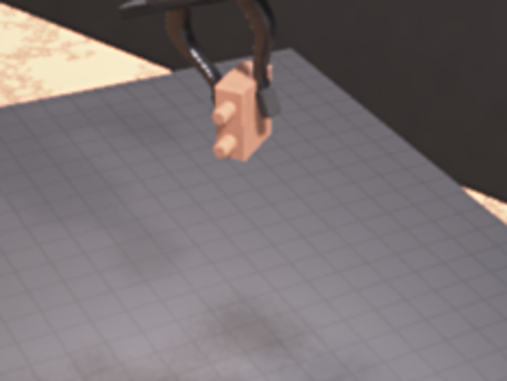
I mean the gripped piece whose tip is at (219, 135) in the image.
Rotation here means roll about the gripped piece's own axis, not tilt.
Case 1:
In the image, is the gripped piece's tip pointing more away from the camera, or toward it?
toward
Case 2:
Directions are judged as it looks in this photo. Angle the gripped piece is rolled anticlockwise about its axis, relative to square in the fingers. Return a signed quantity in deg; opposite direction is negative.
-24
